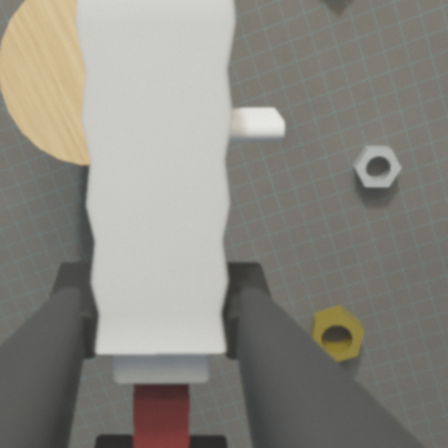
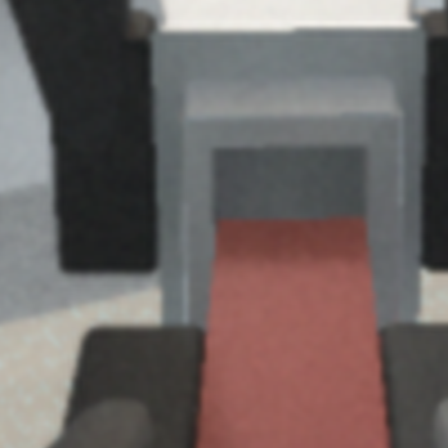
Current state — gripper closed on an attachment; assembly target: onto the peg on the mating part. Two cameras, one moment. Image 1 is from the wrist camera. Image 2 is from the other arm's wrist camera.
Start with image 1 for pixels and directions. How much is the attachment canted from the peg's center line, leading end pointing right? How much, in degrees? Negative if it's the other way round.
0.9

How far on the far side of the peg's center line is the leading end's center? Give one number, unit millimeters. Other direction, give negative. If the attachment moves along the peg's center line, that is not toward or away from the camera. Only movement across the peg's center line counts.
-2

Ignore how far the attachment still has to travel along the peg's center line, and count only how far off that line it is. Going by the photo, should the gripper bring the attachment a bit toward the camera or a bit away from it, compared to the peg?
A bit away from the camera, 2 mm.

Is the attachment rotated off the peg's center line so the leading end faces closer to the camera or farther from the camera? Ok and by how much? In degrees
0.0°

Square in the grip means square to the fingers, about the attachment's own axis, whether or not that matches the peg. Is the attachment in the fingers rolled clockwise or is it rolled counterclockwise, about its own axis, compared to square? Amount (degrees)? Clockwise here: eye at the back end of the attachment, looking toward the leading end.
0.0°
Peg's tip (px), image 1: [161, 368]
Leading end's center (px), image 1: [161, 351]
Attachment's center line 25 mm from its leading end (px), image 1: [159, 228]
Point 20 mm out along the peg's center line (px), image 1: [161, 276]
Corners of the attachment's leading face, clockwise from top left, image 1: [120, 323], [202, 322], [209, 383], [113, 384]
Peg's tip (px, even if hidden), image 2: [292, 301]
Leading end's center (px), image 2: [291, 245]
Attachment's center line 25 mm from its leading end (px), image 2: [286, 134]
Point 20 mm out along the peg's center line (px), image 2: [291, 201]
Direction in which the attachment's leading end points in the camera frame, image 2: [0.02, 0.42, -0.91]
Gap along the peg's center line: 5 mm
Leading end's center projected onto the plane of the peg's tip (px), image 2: [292, 274]
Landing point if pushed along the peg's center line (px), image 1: [161, 375]
